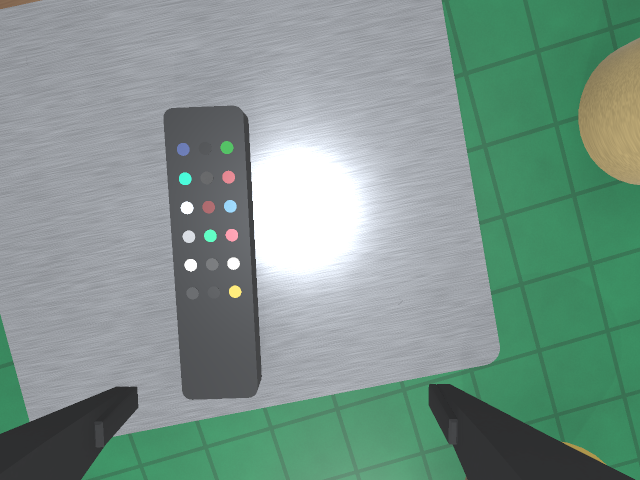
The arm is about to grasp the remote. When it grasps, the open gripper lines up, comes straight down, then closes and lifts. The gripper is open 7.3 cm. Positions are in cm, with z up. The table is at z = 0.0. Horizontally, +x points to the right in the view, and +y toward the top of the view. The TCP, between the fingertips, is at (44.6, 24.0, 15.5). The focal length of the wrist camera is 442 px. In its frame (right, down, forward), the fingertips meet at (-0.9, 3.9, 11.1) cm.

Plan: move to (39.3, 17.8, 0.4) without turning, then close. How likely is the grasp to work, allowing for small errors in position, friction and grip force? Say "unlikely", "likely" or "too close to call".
too close to call

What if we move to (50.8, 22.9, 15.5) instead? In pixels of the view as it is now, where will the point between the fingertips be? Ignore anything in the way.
(528, 435)

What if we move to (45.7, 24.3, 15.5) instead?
(327, 381)

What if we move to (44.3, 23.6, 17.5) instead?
(265, 452)

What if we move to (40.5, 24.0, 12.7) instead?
(163, 355)
